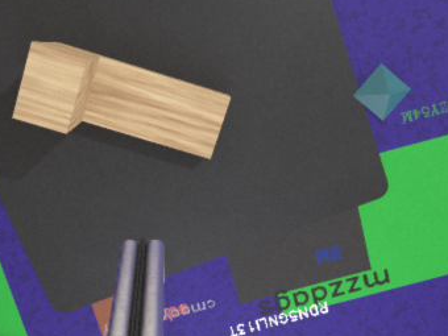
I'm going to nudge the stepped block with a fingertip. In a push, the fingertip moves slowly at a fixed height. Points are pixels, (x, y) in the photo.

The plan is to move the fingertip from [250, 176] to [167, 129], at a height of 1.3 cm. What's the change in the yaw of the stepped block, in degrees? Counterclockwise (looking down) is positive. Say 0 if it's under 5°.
0
